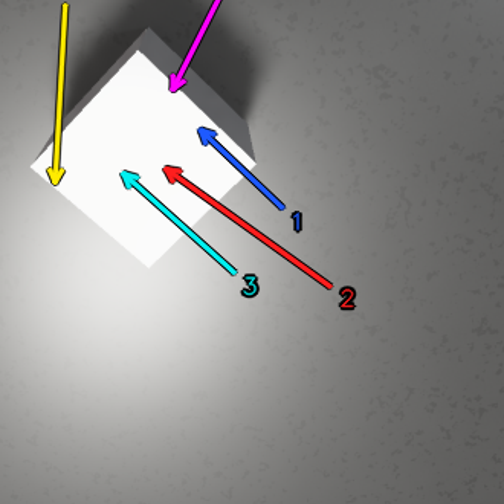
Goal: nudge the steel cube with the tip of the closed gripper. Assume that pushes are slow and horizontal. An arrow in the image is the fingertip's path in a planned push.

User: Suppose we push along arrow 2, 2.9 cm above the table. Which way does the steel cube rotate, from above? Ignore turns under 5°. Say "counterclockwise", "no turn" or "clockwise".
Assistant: no turn
